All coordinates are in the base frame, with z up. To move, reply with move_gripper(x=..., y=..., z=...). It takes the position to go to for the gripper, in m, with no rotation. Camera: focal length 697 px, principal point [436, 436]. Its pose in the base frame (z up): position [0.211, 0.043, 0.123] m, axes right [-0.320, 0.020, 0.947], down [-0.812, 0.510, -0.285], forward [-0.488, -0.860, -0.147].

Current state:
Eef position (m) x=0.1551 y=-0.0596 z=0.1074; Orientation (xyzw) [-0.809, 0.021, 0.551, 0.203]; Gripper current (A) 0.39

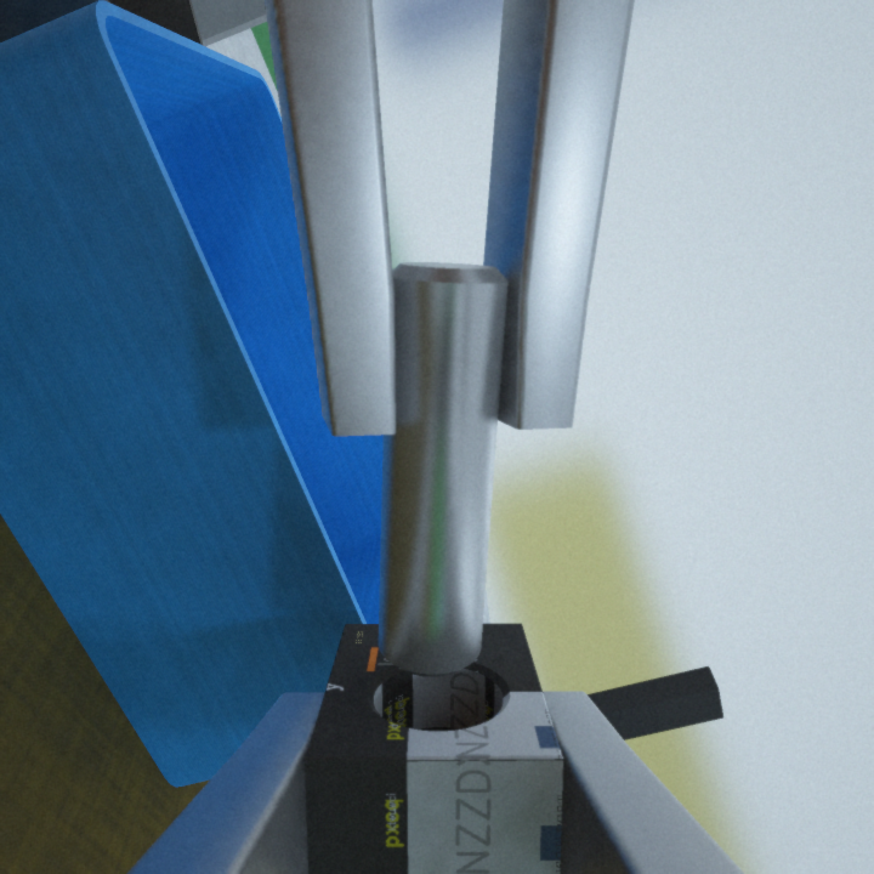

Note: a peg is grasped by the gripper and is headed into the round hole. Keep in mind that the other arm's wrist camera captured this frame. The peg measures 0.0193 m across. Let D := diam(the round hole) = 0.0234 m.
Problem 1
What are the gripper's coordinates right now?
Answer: x=0.1551 y=-0.0596 z=0.1074

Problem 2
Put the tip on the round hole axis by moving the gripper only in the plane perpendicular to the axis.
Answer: move_gripper(x=0.1568, y=-0.0537, z=0.1097)

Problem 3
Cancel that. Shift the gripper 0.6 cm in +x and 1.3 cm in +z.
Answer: move_gripper(x=0.1611, y=-0.0596, z=0.1204)
